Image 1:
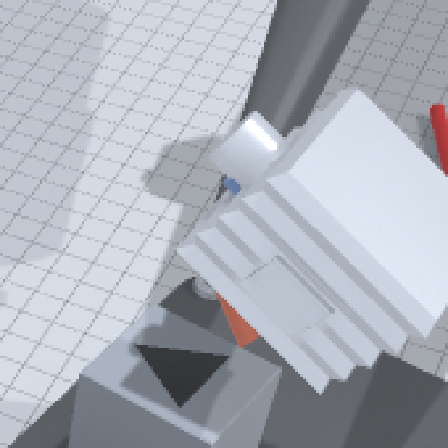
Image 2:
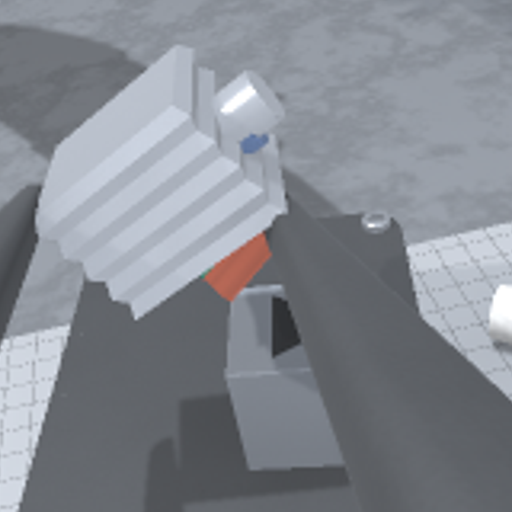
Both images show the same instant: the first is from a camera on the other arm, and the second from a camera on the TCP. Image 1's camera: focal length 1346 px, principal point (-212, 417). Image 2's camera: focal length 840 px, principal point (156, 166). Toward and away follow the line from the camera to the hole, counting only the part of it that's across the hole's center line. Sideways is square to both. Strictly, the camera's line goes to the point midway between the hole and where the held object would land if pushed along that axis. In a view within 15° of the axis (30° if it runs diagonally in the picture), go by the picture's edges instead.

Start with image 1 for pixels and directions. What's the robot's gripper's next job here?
Tilt the held piece's back end 28.3 degrees left and 11.7 degrees away from the camera, pivoting on its bottom. Turn it 4.7 degrees clockwise, as seen from its back end. Shift the held piece 6.5 mm left. Then slide it straight in.
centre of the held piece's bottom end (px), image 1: (241, 304)
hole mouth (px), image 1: (181, 369)
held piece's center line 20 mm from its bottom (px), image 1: (329, 245)
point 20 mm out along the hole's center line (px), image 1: (203, 278)
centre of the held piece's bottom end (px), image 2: (248, 263)
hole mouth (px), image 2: (298, 323)
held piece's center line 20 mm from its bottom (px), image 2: (165, 184)
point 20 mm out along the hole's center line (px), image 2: (281, 231)
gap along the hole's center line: 16.3 mm
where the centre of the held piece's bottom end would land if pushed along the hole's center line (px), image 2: (264, 336)
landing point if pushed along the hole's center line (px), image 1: (221, 377)
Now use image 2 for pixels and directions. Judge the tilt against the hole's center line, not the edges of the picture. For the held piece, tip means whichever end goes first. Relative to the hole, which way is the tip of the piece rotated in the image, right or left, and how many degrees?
Right, 30.2 degrees
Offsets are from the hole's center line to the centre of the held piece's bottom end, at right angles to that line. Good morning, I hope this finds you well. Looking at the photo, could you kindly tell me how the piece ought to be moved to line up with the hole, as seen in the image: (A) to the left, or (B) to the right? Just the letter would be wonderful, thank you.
B
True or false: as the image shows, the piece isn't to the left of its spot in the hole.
False
